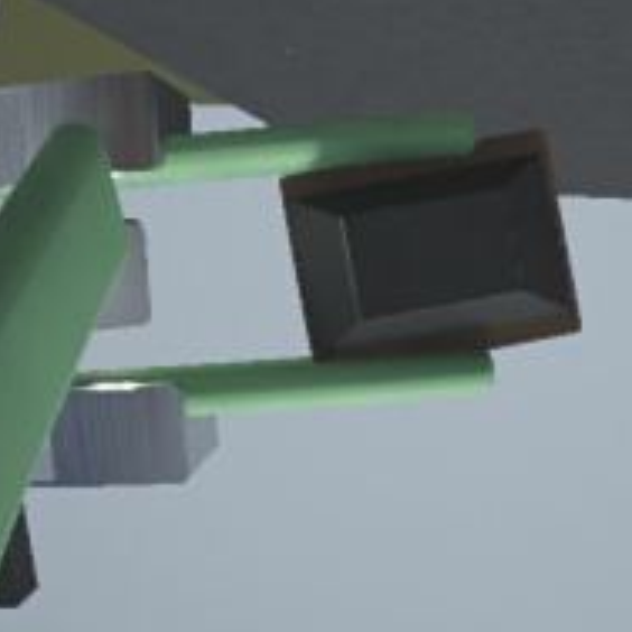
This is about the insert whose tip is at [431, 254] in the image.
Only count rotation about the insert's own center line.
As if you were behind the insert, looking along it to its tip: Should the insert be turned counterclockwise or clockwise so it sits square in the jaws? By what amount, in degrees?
5.9° counterclockwise
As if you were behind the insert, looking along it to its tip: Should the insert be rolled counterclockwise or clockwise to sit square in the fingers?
Counterclockwise
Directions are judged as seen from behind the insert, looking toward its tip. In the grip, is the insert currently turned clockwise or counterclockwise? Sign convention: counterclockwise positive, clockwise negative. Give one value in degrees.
-5.9
